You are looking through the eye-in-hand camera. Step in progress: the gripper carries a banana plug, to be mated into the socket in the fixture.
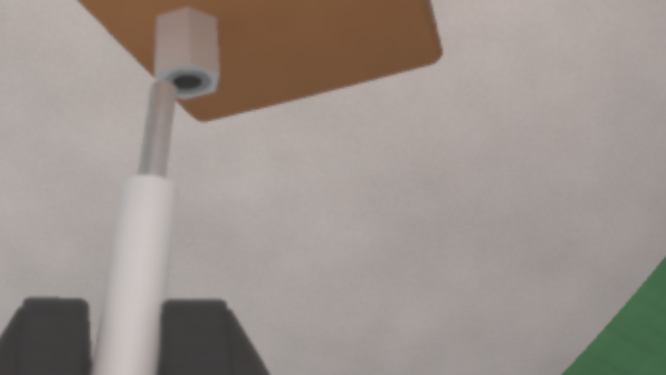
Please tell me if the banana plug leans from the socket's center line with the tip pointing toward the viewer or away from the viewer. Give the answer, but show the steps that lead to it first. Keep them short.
If it were straight, the banana plug would be seen about 60° from end-on
It's seen about 53° from end-on
Its tail end leans 60 - 53 = 7° toward the viewer, so its tip points away from the viewer
Final answer: Away
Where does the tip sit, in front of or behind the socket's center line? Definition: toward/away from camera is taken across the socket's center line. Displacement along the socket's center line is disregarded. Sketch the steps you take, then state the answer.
Tip at [163, 85], socket at [187, 82]
Gap along the axis ≈ 3.4 mm
Pushed straight in, it lands at [163, 66]
Its miss has a component of 16.0 px toward the viewer
Scale that way ≈ 3.34 px/mm
Offset = 16.0 / 3.34 = 4.8 mm
Final answer: In front
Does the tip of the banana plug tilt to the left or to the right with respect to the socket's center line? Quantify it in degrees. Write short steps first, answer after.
Tip at [163, 85]
30 mm back along its center line: [138, 268]
If it were straight, that would be at [166, 278]
The difference has a component of 26.8 px to the left
At about 7.61 px/mm, that's 26.8 / 7.61 = 3.5 mm
Its tail end leans asin(3.5 / 30) = 7° that way, so its tip points to the right
Final answer: Right, 7°
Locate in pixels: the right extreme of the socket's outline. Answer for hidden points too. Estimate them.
[202, 81]
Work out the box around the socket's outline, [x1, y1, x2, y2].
[172, 74, 202, 89]
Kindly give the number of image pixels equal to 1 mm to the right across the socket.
6.4
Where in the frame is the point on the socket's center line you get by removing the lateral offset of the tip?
[187, 100]
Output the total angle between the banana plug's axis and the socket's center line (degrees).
10°
